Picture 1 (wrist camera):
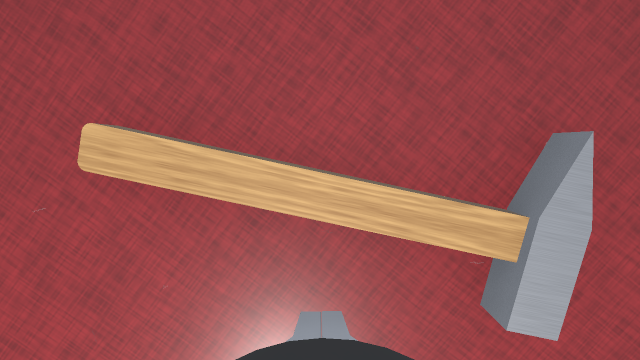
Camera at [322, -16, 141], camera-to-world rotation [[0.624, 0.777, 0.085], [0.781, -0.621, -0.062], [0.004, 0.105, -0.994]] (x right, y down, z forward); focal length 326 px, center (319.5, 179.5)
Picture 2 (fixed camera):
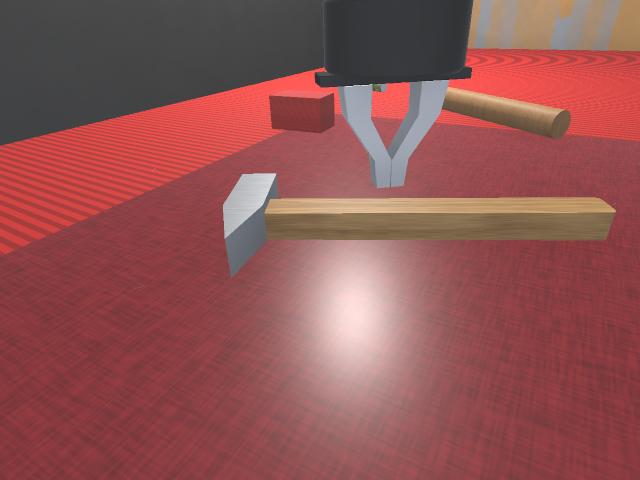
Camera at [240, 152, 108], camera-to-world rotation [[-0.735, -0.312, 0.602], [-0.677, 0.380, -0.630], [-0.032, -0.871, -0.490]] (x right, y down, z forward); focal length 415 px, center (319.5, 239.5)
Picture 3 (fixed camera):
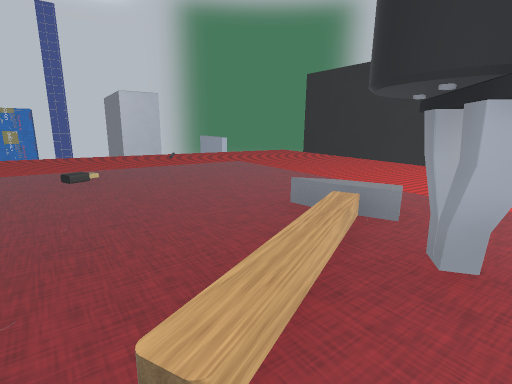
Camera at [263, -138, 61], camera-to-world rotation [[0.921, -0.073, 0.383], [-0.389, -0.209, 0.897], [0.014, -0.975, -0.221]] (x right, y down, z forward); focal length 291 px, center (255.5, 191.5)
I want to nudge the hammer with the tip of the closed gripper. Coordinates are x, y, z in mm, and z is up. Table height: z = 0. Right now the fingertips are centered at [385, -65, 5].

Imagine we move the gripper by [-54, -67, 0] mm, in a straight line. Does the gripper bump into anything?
No
